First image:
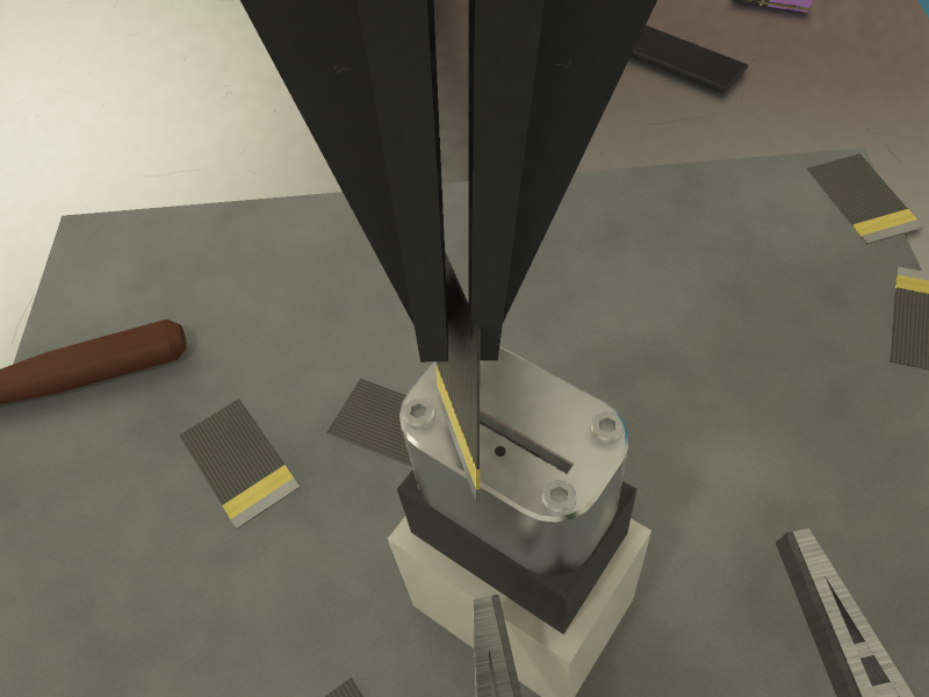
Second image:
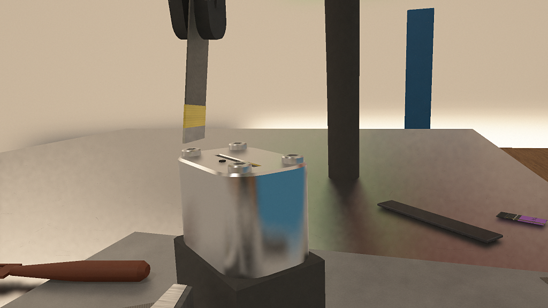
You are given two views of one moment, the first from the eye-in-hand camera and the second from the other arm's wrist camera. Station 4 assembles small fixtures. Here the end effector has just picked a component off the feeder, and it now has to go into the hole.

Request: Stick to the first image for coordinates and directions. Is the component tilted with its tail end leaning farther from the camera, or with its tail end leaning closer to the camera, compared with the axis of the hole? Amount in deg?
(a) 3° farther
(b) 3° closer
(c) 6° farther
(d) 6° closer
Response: c

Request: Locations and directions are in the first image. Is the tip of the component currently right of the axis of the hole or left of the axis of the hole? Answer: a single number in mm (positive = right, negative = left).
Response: -10.2

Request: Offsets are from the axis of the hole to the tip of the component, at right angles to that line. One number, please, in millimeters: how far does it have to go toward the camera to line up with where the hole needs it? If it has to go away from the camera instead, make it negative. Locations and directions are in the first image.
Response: -4.6 mm

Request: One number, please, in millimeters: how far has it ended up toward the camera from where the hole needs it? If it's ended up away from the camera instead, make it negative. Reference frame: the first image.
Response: +4.6 mm

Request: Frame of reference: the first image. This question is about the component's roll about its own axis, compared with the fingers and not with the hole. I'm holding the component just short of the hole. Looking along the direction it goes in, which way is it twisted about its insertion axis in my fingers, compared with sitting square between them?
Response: Counterclockwise

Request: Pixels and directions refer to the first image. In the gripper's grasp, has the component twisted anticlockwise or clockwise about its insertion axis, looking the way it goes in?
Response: Anticlockwise

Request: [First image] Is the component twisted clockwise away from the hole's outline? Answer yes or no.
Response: Yes

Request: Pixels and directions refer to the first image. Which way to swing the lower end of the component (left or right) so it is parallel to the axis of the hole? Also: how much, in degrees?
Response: right, 4°

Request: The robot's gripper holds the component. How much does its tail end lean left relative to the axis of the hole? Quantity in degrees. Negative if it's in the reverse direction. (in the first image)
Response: -4
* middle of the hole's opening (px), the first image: [512, 435]
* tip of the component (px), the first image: [457, 447]
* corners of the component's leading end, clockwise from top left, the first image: [438, 399], [441, 398], [479, 499], [475, 500]
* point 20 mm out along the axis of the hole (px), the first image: [509, 377]
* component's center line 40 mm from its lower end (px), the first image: [453, 286]
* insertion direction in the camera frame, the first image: [0.08, 0.57, 0.82]
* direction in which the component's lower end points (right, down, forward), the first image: [0.01, 0.66, 0.75]
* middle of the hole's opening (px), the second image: [235, 159]
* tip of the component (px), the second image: [194, 140]
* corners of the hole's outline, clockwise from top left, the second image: [213, 154], [219, 153], [260, 165], [254, 166]
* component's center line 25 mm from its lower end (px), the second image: [198, 51]
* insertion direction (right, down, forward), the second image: [0.03, 0.98, 0.18]
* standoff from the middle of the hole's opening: 6.3 mm
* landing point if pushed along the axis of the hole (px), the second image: [196, 162]
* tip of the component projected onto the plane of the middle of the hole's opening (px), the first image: [460, 463]
